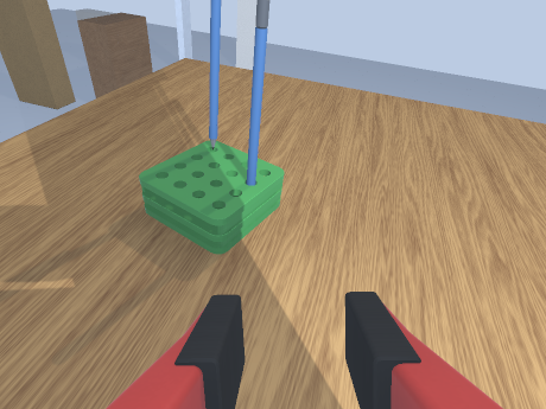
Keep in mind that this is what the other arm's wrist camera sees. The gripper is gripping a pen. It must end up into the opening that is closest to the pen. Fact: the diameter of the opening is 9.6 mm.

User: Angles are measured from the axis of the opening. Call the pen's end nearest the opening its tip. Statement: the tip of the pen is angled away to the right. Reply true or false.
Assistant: false

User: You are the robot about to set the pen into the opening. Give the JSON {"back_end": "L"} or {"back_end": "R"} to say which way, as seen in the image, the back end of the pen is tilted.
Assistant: {"back_end": "R"}

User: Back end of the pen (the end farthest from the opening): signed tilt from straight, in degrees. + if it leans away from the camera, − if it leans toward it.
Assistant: 2°

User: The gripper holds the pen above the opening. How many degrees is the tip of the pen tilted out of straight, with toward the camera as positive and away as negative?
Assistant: +2°
